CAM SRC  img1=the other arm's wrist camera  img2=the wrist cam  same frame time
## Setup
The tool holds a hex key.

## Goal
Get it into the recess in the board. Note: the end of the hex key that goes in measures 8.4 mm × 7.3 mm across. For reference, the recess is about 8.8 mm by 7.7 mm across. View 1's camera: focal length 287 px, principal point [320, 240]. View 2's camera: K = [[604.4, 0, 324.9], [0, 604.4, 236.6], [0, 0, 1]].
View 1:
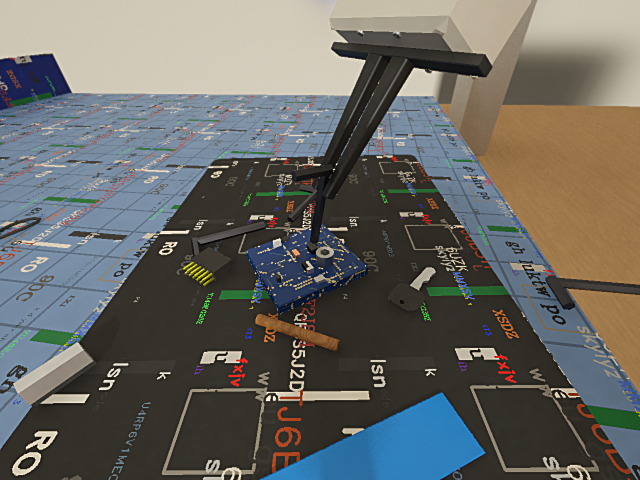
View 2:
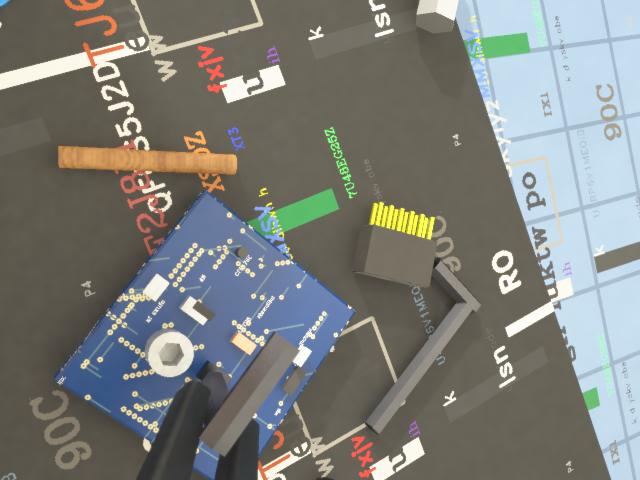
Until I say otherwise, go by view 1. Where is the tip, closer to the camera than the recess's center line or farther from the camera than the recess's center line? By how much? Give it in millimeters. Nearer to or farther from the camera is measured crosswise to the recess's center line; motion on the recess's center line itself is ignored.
15 mm farther
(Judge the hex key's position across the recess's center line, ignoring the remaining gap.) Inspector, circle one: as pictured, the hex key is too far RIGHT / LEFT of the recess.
Left
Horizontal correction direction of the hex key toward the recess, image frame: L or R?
R
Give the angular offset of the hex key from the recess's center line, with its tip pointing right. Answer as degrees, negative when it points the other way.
-9
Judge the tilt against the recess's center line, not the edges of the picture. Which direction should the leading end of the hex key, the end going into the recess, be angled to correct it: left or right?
right
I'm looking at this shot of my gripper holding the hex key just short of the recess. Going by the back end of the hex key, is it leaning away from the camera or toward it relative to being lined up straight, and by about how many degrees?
Toward the camera, 7°
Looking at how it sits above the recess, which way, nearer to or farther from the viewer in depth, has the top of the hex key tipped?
Toward the viewer
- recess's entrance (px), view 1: [324, 252]
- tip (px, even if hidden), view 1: [314, 240]
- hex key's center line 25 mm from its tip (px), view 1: [317, 219]
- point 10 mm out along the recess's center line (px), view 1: [324, 242]
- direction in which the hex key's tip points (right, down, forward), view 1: [-0.13, 0.71, 0.70]
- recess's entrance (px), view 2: [171, 354]
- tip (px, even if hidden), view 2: [213, 382]
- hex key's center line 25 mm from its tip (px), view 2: [216, 394]
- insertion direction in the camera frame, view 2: [-0.39, 0.03, 0.92]
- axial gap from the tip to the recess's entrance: 1 mm
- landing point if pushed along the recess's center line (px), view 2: [213, 381]
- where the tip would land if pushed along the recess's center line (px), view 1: [314, 241]
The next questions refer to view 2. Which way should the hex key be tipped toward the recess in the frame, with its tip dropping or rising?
rising
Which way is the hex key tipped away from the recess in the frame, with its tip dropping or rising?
dropping
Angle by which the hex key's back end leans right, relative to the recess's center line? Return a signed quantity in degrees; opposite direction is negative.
-11
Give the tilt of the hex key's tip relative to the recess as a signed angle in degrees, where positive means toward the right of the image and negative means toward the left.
+11°
